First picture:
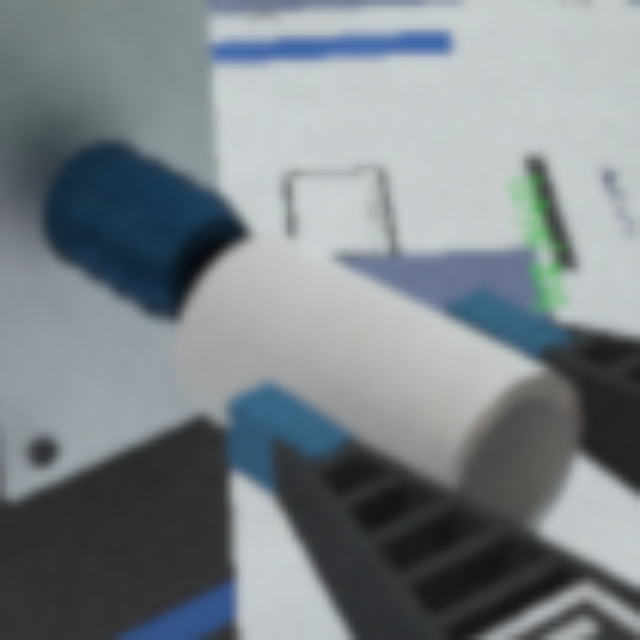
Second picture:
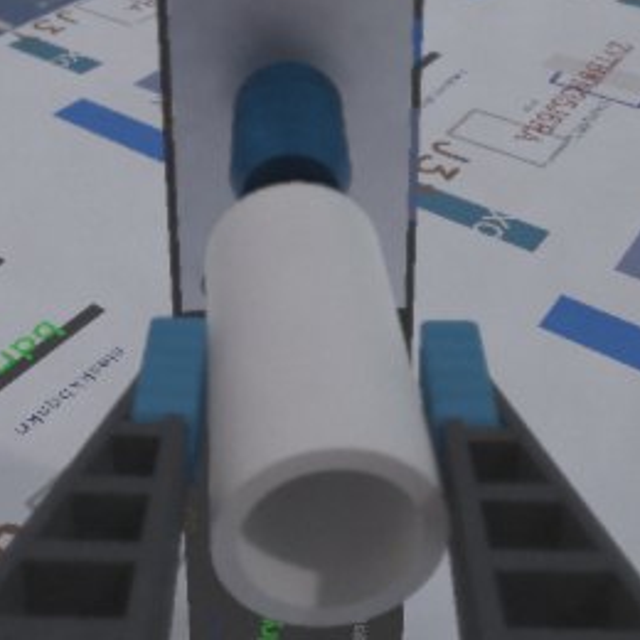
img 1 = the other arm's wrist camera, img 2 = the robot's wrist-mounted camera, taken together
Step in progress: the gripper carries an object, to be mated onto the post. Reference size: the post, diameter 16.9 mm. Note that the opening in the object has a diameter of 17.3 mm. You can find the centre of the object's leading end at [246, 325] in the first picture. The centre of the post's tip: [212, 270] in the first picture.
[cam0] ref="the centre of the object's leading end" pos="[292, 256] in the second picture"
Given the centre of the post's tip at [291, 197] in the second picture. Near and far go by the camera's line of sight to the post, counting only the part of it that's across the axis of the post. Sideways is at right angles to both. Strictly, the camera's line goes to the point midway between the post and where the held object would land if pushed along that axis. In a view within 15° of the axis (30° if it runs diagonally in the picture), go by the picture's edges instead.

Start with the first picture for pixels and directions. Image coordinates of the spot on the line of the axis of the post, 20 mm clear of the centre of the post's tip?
[326, 336]
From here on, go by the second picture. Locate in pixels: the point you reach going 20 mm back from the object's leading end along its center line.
[308, 374]
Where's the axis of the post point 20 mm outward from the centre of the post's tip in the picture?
[295, 299]
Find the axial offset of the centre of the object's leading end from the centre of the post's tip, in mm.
6
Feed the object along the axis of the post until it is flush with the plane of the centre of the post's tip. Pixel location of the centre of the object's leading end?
[291, 228]
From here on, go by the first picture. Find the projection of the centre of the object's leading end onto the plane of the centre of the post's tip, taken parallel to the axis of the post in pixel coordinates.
[214, 306]
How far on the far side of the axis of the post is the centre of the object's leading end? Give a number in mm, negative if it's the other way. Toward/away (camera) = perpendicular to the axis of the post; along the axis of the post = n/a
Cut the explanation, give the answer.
3
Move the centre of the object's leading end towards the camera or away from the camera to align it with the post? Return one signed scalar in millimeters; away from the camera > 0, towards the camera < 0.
-3
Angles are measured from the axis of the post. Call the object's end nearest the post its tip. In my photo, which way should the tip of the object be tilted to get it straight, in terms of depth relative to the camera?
Away from the camera
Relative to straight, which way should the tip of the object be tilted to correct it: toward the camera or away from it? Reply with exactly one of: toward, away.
away
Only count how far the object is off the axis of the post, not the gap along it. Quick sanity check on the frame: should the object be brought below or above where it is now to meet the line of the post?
Above
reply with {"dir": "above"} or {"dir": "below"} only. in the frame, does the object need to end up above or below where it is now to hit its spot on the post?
{"dir": "above"}
